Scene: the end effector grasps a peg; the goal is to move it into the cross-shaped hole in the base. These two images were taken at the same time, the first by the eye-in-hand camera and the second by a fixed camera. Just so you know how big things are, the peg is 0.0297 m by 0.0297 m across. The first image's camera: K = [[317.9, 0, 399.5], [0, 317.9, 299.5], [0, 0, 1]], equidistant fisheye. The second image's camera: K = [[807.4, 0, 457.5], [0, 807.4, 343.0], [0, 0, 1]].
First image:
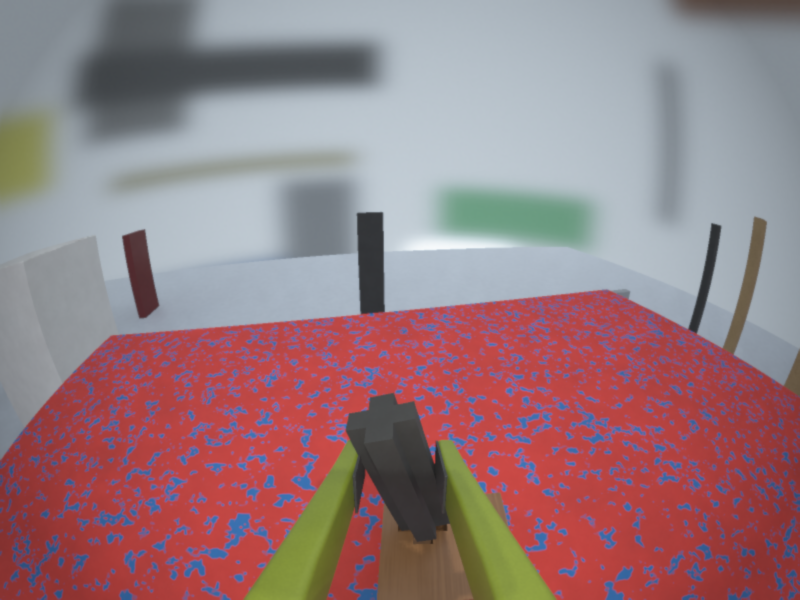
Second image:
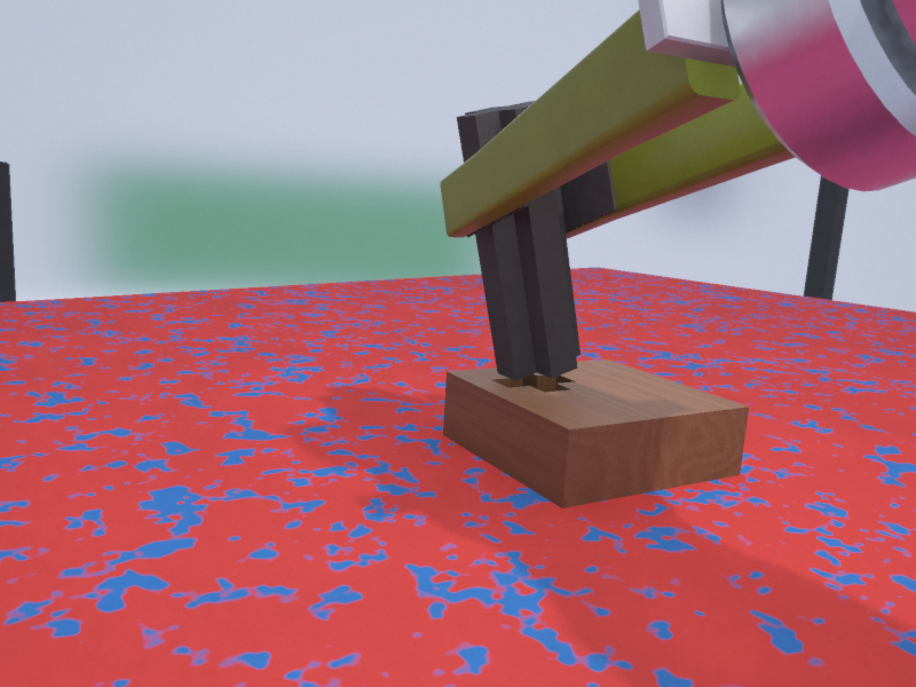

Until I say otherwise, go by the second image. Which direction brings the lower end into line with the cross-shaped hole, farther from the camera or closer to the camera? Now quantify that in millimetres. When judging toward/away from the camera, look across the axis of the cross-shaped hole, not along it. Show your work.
The second image: lower end at (539, 363), cross-shaped hole at (533, 380)
The first image: lower end at (425, 519), cross-shaped hole at (422, 523)
Let g be the gap along the axis, d the offset away from the second image's camera, and s the offset to the right in the second image
s ≈ 1.6 mm
In the second image it looks 6.3 mm out along the axis: 0.97 g + 0.24 d = 6.3
In the first image it looks 2.6 mm out along the axis: 0.49 g + 0.76 d - 0.44 s = 2.6
Solving: g = 6.4 mm, d = 0.2 mm
Final answer: 0.2 mm closer
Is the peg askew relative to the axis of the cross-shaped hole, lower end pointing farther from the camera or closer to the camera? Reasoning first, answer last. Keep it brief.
If it were straight, the peg would be seen about 78° from end-on
It's seen about 69° from end-on
Its top leans 78 - 69 = 9° closer to the camera, so its lower end points farther from the camera
Final answer: farther
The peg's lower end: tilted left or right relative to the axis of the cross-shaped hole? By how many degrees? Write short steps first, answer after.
Lower end at (539, 363)
50 mm back along its center line: (520, 230)
If it were straight, that would be at (550, 226)
The difference has a component of 29.4 px left
At about 2.87 px/mm, that's 29.4 / 2.87 = 10.2 mm
Its top leans asin(10.2 / 50) = 12° that way, so its lower end points right
Final answer: 12° right
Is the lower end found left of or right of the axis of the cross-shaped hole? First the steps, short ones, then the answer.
Lower end at (539, 363), cross-shaped hole at (533, 380)
Gap along the axis ≈ 6.4 mm
Pushed straight in, it lands at (538, 380)
Its miss has a component of 4.3 px right
Scale that way ≈ 2.73 px/mm
Offset = 4.3 / 2.73 = 1.6 mm
Final answer: right
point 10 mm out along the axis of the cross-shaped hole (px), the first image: (423, 516)
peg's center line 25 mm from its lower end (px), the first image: (416, 499)
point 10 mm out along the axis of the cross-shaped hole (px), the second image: (535, 354)
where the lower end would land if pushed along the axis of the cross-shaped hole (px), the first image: (424, 524)
